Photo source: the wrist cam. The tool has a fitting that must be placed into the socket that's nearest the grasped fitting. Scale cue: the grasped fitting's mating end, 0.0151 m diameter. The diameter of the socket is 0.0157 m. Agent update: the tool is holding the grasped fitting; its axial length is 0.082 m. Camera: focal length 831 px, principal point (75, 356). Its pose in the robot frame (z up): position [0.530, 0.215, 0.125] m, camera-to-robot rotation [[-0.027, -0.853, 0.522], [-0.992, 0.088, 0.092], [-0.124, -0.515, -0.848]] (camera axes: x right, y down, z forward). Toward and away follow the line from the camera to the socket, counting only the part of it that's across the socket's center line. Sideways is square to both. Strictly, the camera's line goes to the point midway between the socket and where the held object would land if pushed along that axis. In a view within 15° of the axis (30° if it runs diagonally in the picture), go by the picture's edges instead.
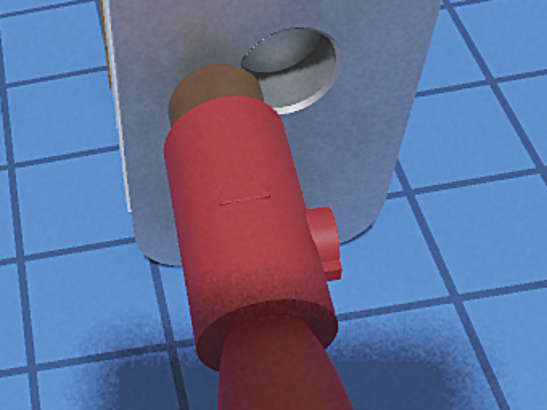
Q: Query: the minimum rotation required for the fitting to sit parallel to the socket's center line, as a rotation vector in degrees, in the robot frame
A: [0, 0, 0]

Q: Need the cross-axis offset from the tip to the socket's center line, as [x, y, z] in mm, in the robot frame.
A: [0.4, -12.3, 0.9]

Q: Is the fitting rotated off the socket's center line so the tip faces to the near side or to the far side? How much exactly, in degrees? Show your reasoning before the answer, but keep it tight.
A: Tip at (214, 100)
50 mm back along its center line: (271, 365)
If it were straight, that would be at (271, 364)
The difference has a component of 0.7 px to the far side
At about 3.79 px/mm, that's 0.7 / 3.79 = 0.2 mm
Its back end leans asin(0.2 / 50) = 0° that way
Final answer: 0°

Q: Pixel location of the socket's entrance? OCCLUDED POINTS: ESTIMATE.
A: (287, 73)

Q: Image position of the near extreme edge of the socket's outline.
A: (279, 35)

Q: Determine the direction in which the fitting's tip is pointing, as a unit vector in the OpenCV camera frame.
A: [-0.06, -0.85, 0.52]

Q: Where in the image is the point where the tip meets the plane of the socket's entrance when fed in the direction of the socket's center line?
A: (211, 88)

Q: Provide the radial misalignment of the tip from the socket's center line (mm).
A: 12.3 mm
